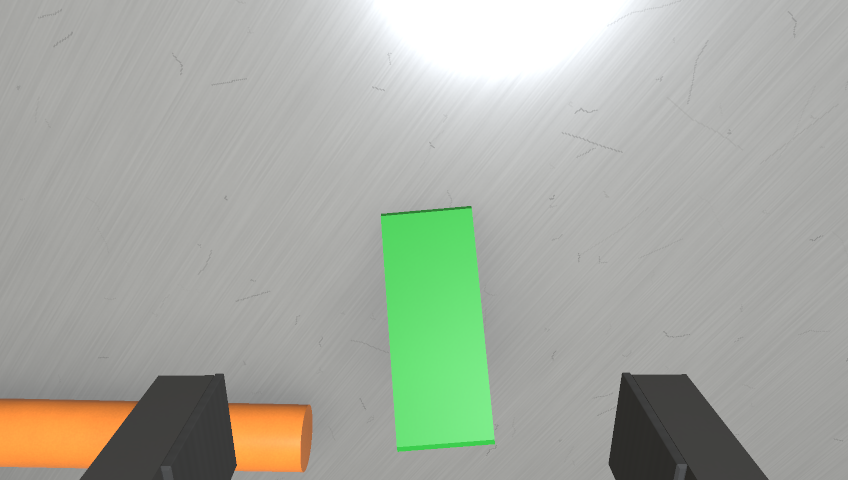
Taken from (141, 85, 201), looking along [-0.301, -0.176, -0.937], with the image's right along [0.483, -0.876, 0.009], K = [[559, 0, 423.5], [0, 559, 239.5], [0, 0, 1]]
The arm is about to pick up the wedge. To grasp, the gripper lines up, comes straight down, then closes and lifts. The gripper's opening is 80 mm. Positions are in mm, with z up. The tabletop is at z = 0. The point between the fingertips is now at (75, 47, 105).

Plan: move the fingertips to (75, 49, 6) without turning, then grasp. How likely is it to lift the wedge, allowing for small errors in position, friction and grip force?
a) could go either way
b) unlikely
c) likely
c

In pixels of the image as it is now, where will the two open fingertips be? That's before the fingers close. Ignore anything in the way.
(309, 245) and (523, 245)

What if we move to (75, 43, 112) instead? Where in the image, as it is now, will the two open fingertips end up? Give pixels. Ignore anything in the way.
(237, 453) and (643, 452)

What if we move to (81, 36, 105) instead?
(293, 420) and (675, 419)

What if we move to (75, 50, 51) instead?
(280, 299) and (548, 299)

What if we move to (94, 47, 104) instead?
(268, 349) and (667, 348)

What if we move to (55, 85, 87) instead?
(72, 369) and (410, 368)

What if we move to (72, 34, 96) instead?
(292, 426) and (642, 425)
